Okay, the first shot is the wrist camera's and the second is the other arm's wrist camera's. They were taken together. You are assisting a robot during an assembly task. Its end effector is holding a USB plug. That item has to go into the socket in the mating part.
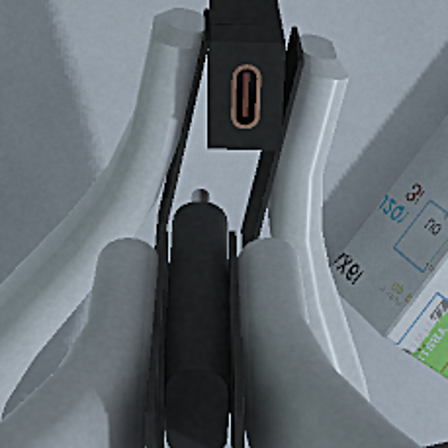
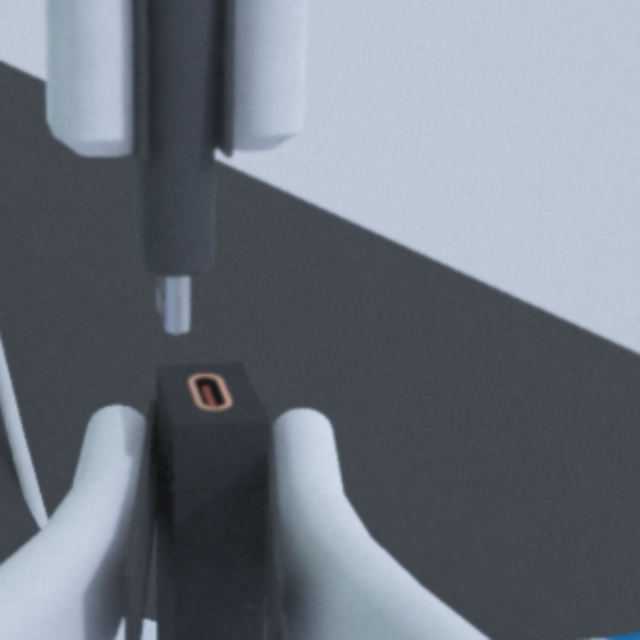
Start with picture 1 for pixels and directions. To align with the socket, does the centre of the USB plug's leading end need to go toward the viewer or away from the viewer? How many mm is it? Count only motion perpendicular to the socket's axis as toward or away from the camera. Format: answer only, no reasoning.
toward, 11.6 mm

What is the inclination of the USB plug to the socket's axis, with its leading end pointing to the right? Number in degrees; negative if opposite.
0

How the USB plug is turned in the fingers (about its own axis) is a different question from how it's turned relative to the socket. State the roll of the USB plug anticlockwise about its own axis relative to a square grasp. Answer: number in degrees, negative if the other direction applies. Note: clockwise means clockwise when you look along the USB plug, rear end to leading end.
0

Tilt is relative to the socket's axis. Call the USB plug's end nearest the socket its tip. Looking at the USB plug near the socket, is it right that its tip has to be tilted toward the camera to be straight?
No

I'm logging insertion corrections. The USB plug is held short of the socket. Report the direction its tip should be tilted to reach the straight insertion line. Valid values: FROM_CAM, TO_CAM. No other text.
FROM_CAM
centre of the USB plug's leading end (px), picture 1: [200, 214]
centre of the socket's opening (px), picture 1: [245, 96]
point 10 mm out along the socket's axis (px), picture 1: [248, 123]
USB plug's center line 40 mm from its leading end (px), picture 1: [196, 404]
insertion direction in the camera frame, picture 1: [0.01, -0.30, 0.95]
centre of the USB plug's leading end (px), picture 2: [172, 319]
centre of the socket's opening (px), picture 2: [209, 391]
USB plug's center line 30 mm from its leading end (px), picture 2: [174, 30]
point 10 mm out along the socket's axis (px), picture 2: [210, 311]
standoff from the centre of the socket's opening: 14.0 mm
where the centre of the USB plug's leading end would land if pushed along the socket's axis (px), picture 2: [172, 441]
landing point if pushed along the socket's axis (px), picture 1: [201, 172]
